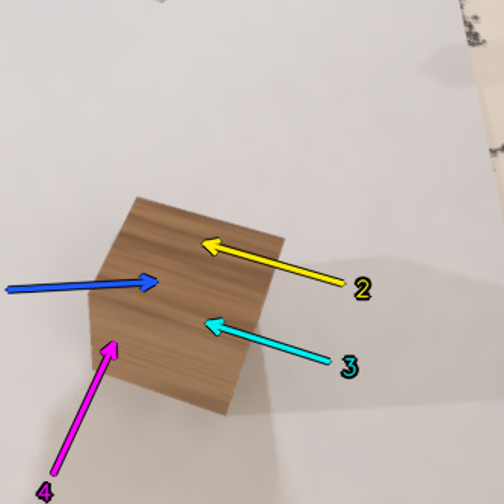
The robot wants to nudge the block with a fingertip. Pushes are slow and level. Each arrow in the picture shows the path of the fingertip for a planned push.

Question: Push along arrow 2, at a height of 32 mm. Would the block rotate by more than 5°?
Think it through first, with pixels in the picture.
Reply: The push goes from (342, 283) to (205, 243).
In the picture, it goes mostly left.
The center of mass is at (182, 308). Projected to the push's height, it's at (186, 281).
The push's line passes above the center of mass.
Pushing left, above the center of mass, turns it counterclockwise.
Answer: Yes
